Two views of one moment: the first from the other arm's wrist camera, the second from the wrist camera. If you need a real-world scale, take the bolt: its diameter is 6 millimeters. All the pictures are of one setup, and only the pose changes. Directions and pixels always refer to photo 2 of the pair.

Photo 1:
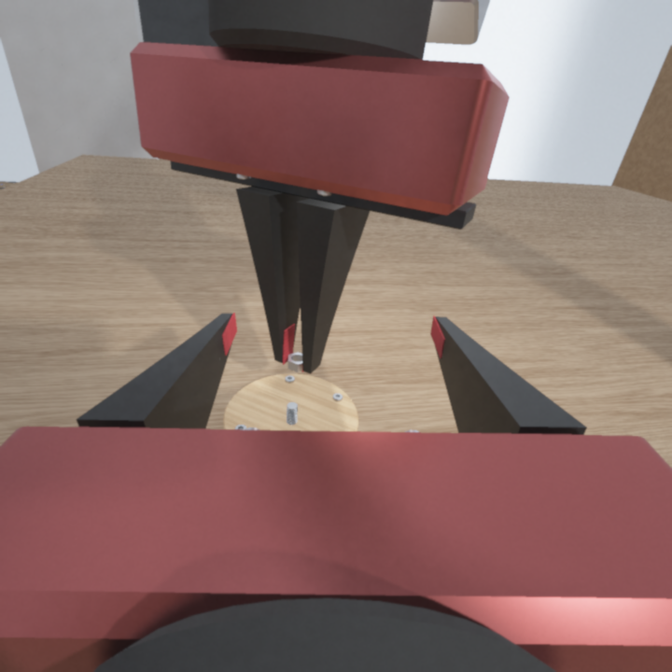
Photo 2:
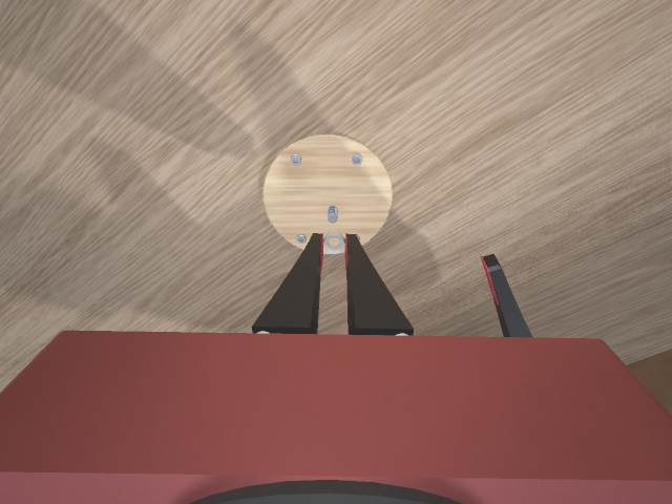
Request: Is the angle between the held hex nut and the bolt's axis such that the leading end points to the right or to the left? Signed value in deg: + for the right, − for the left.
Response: 0

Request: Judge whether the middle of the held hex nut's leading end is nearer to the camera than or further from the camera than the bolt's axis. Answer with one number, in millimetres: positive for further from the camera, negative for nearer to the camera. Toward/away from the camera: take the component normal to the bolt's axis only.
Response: -1.7

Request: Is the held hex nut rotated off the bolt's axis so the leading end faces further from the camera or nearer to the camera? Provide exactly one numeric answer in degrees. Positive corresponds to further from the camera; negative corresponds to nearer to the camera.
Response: 3

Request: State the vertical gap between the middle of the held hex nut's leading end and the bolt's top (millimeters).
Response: 25.1

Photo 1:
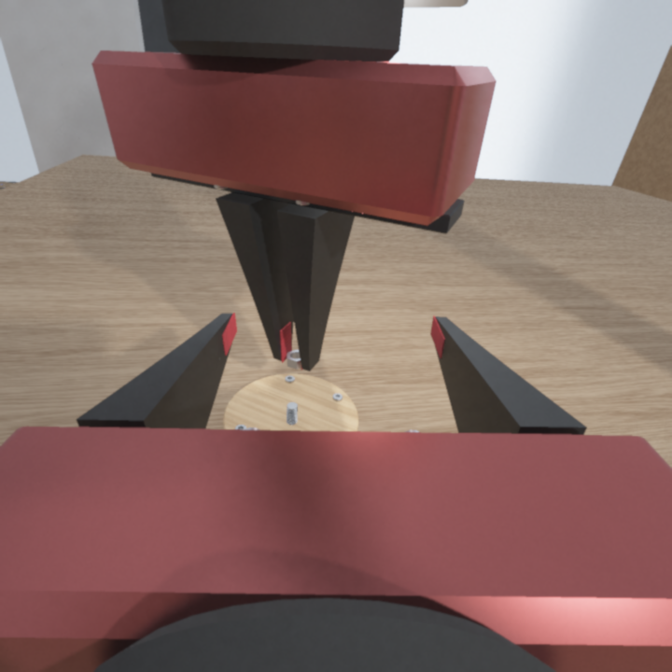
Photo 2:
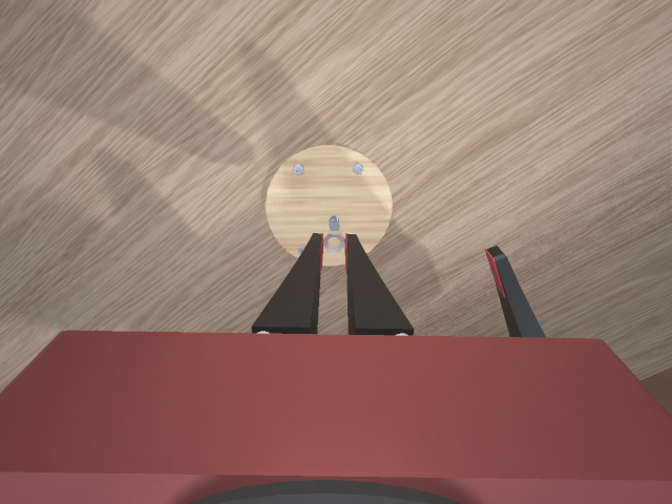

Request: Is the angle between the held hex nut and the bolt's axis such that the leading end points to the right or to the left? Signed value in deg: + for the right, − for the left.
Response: 4

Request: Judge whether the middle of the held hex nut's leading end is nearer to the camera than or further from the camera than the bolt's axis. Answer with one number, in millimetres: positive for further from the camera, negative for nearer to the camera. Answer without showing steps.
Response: -3.5

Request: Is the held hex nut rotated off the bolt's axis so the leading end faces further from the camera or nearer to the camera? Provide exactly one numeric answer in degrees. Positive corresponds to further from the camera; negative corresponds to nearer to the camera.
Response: 1

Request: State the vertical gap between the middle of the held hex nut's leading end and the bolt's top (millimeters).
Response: 25.2

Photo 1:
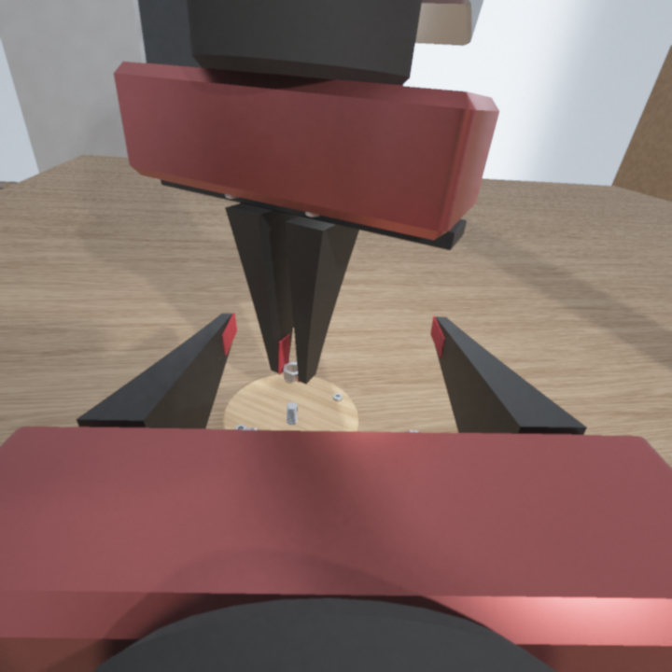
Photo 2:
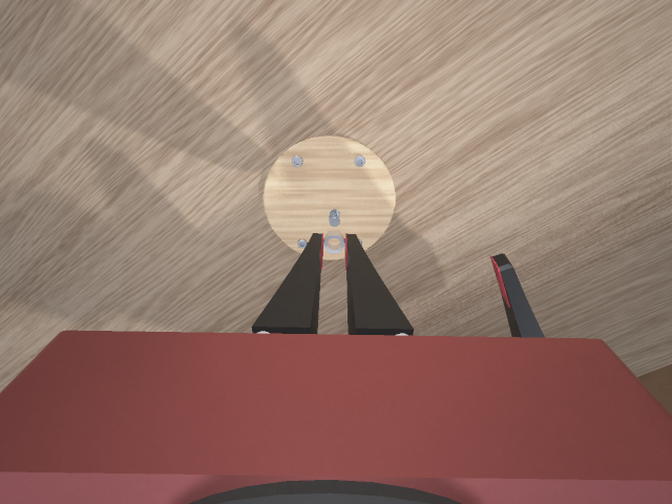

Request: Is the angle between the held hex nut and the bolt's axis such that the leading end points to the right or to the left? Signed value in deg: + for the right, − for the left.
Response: 0

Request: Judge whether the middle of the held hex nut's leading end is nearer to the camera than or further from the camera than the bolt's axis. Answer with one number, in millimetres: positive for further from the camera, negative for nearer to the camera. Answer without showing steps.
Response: 0.0

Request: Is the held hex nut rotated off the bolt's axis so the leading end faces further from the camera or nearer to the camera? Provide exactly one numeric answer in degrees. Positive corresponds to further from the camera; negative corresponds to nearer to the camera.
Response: 0

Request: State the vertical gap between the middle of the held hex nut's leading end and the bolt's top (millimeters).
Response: 19.7

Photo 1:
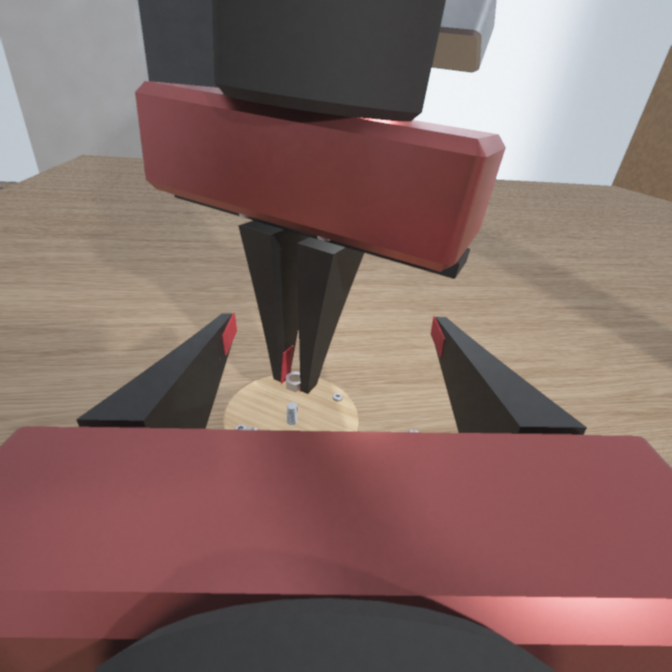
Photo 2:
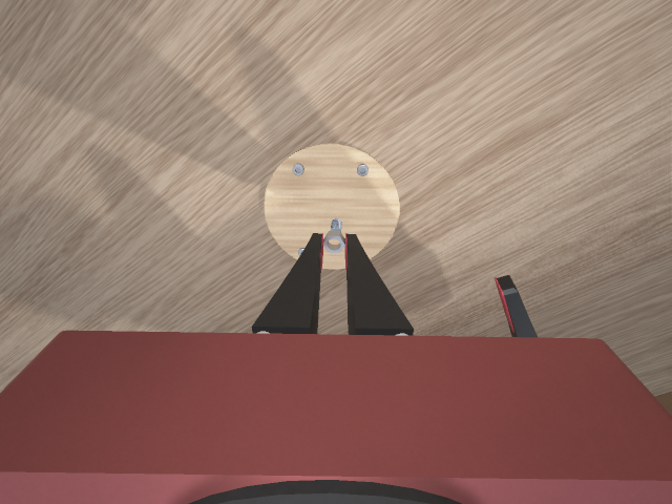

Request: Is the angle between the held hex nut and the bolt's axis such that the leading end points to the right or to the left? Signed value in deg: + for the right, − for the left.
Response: 1

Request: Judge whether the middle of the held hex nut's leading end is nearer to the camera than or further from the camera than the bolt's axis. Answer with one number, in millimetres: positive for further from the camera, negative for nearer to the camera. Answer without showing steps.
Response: -2.5

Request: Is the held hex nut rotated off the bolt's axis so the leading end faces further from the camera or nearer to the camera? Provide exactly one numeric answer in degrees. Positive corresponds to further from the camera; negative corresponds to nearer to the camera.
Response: -3

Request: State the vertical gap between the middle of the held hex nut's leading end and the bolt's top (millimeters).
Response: 11.9
